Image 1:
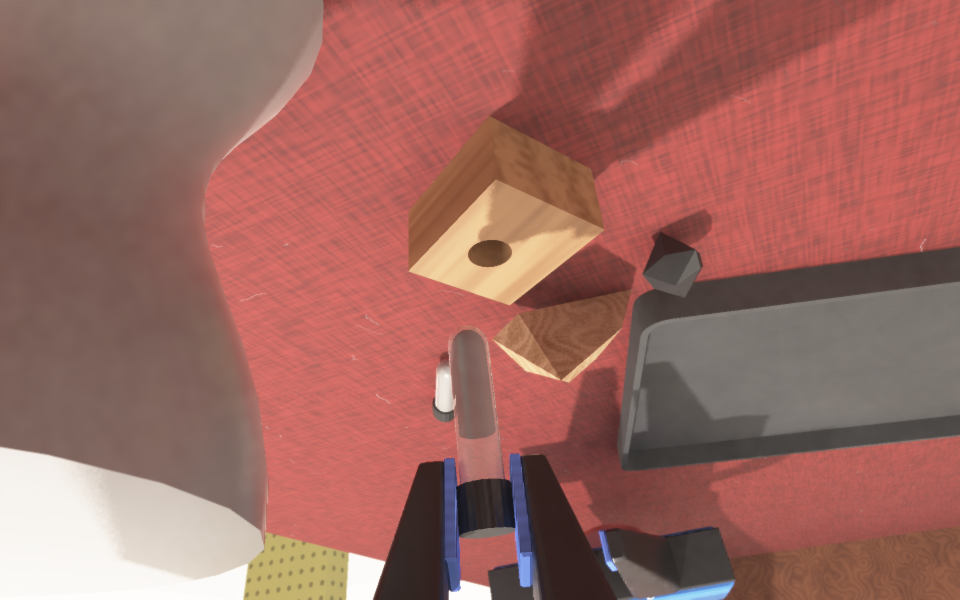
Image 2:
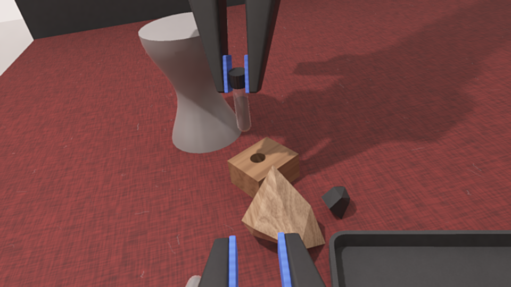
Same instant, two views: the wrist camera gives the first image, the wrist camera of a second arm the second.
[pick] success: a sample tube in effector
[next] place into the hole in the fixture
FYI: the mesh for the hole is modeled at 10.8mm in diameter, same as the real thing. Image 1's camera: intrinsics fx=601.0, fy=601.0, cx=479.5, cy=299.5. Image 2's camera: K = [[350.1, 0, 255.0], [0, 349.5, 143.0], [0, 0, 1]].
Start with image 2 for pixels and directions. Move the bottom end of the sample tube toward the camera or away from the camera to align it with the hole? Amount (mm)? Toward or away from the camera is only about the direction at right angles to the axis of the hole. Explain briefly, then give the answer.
Image 2: tip at [244, 130], hole at [257, 157]
Image 1: tip at [466, 328], hole at [490, 253]
Let g be the gap along the axis, d the offset away from image 2's camera, and s the offset to the right in image 2
s ≈ -6.0 mm
In image 2 it looks 19.0 mm out along the axis: 0.79 g + 0.61 d + 0.01 s = 19.0
In image 1 it looks 15.8 mm out along the axis: 0.79 g - 0.59 d - 0.16 s = 15.8
Solving: g = 21.4 mm, d = 3.5 mm
Answer: 3.5 mm toward

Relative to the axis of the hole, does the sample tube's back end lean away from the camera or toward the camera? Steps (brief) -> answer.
Tip at [244, 130]
30 mm back along its center line: [240, 90]
If it were straight, that would be at [238, 89]
The difference has a component of 1.7 px toward the camera
At about 0.75 px/mm, that's 1.7 / 0.75 = 2.3 mm
Its back end leans asin(2.3 / 30) = 4° that way, so its tip points away from the camera
Answer: Toward
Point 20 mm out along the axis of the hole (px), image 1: [496, 324]
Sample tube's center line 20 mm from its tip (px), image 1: [475, 415]
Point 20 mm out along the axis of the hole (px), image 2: [254, 133]
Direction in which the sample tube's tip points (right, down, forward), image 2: [0.08, 0.76, 0.64]
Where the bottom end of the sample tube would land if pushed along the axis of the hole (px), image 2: [248, 155]
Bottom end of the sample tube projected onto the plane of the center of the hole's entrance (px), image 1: [461, 251]
